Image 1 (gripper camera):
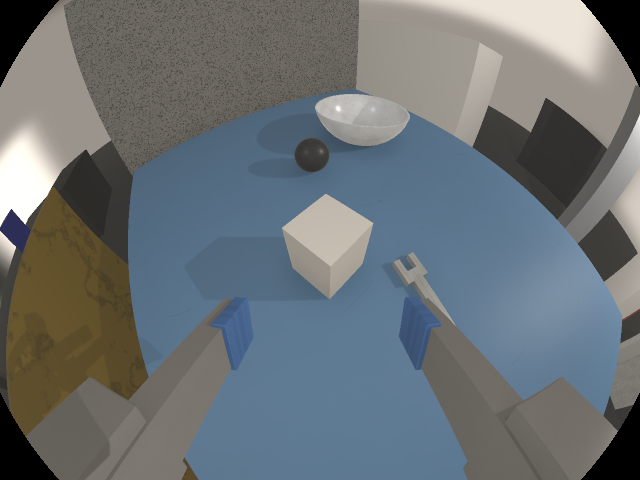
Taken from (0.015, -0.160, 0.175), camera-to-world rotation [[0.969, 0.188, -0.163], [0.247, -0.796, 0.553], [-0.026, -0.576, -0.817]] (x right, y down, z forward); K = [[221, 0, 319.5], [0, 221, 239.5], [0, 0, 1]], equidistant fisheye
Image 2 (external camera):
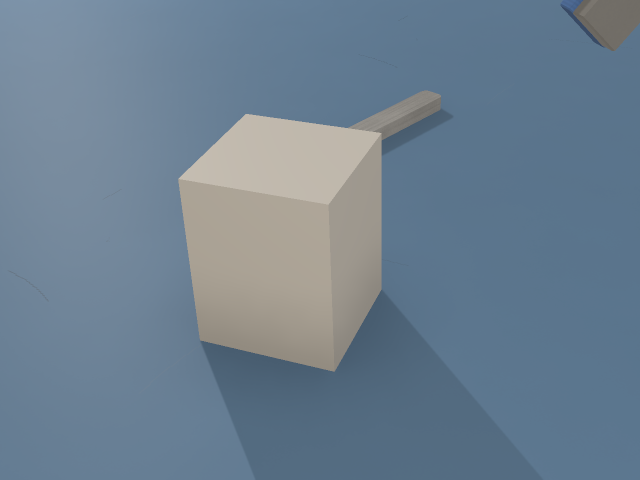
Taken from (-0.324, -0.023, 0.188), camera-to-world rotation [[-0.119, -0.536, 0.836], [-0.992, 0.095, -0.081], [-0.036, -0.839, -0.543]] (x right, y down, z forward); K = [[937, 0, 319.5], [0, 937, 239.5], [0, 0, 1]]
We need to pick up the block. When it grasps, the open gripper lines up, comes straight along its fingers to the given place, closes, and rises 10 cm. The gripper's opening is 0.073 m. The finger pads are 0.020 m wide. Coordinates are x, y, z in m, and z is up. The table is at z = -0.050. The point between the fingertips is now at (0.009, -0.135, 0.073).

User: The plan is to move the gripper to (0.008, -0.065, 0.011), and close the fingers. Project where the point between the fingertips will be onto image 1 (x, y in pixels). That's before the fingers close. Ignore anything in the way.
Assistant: (343, 260)

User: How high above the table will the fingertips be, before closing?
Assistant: 0.061 m

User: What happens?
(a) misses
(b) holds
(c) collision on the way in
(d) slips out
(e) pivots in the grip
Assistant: d

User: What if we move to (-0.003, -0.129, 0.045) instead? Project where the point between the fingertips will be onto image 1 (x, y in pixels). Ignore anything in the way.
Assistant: (309, 318)

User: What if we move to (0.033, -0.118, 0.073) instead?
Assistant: (381, 298)

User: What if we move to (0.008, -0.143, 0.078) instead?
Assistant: (318, 334)

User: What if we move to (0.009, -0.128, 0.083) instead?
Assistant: (330, 301)

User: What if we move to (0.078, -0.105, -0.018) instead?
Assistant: (407, 328)

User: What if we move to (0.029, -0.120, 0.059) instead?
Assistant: (368, 308)

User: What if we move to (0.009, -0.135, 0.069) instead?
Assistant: (326, 323)
